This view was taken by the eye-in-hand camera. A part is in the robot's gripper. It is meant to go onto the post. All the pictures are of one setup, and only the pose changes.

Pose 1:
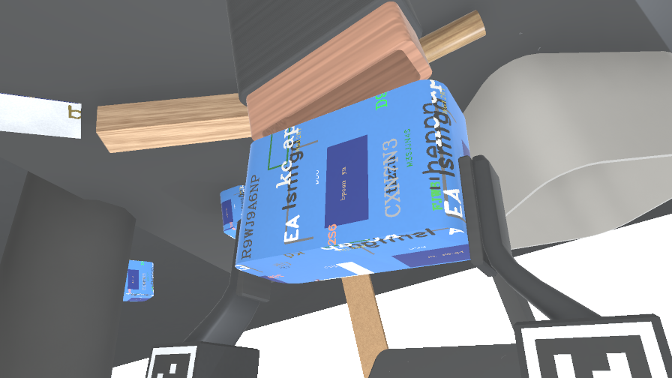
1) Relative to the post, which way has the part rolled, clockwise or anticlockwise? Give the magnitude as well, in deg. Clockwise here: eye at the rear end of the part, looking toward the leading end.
0°
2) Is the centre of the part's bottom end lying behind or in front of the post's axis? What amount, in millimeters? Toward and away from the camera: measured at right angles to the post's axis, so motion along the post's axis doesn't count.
3 mm behind
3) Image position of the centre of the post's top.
(338, 106)

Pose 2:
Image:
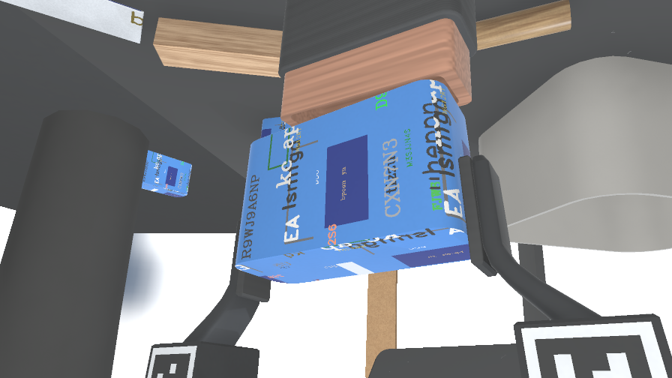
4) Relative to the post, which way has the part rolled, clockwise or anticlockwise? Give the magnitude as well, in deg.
0°
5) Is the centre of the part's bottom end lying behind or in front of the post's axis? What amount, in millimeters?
2 mm behind
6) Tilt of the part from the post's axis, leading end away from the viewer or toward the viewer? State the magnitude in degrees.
8° away
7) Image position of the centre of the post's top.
(369, 110)

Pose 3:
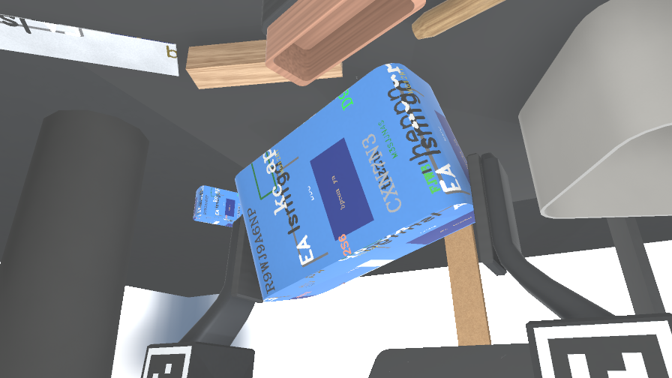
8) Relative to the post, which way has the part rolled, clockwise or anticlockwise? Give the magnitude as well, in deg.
5° clockwise
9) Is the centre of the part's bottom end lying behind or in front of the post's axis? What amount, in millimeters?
3 mm behind
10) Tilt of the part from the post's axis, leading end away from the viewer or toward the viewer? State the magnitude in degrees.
0°
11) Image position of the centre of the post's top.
(338, 36)

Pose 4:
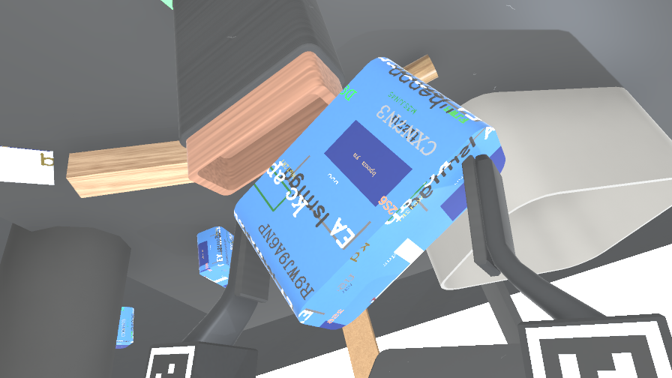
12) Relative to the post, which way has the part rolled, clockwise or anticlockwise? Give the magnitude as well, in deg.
3° clockwise
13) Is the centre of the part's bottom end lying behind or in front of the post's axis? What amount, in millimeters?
4 mm in front
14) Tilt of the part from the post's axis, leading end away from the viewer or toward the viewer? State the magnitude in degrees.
9° away
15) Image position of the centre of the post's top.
(267, 147)

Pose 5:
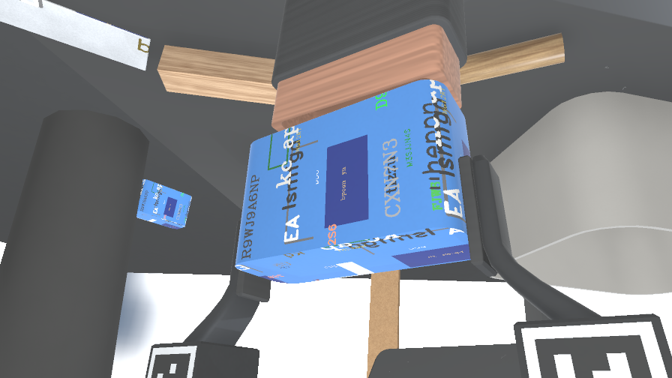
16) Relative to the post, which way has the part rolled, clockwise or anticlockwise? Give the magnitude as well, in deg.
0°
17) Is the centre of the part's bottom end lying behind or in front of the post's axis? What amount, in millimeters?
2 mm behind
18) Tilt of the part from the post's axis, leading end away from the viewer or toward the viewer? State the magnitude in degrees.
2° away
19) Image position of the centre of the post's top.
(360, 116)
